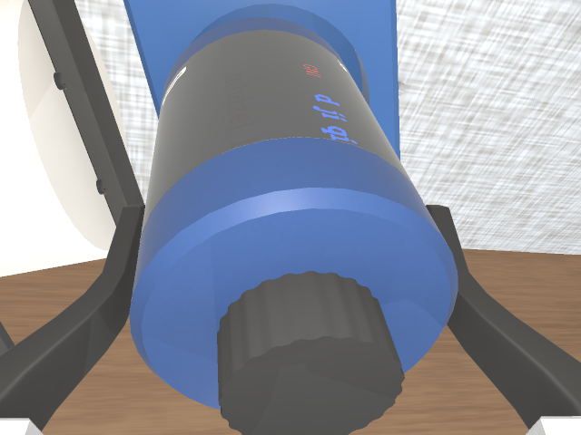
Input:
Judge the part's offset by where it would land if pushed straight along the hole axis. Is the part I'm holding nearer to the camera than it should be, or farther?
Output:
It's nearer than it should be.
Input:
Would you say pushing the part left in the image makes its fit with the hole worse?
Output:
Yes
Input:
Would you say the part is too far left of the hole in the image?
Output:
Yes
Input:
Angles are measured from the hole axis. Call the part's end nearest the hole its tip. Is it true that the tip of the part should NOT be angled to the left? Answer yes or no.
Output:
yes
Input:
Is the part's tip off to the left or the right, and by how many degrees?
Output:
The left, 6°
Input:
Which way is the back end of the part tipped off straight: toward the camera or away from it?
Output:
The back end is tipped away from the camera.
